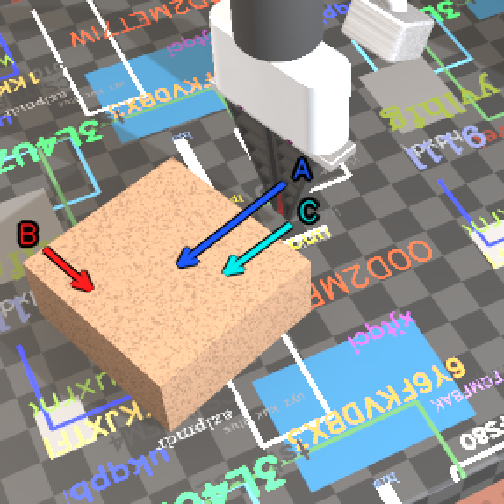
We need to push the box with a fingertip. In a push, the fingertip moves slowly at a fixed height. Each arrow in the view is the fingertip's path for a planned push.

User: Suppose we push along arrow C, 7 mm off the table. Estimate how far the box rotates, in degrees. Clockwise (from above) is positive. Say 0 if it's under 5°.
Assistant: 0
